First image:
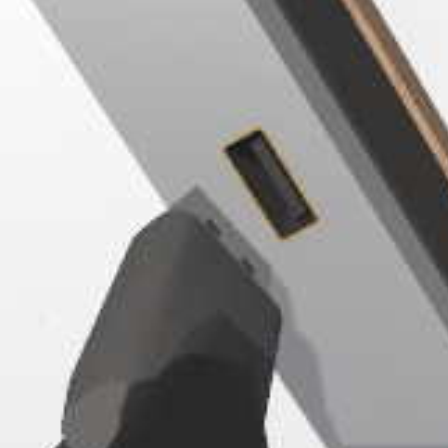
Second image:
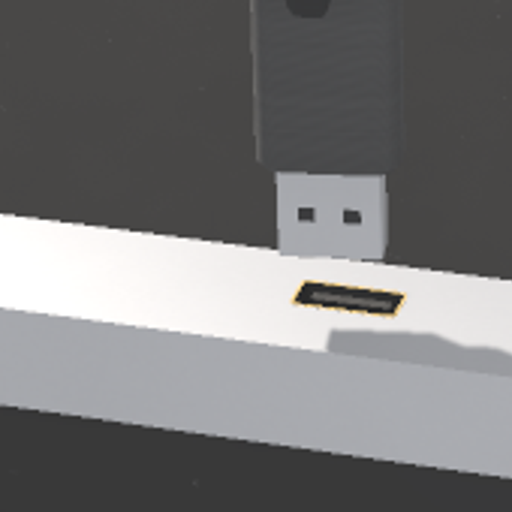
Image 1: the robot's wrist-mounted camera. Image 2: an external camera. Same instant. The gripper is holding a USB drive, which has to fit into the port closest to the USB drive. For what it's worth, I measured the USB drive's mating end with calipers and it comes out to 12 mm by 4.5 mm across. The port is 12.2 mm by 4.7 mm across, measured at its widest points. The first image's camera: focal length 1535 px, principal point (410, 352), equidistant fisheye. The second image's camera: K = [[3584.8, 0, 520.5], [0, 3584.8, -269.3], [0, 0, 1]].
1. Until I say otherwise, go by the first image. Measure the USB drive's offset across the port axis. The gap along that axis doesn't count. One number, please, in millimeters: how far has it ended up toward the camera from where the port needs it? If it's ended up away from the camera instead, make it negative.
-3.9 mm
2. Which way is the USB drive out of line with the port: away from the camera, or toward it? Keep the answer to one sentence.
It is out of line away from the camera.
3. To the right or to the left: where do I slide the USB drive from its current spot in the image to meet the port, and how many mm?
To the right, 3.4 mm
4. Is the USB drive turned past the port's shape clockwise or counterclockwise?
counterclockwise
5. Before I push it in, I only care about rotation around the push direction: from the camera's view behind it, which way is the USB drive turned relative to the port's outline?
Counterclockwise
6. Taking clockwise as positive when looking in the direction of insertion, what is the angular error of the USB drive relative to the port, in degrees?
-9°
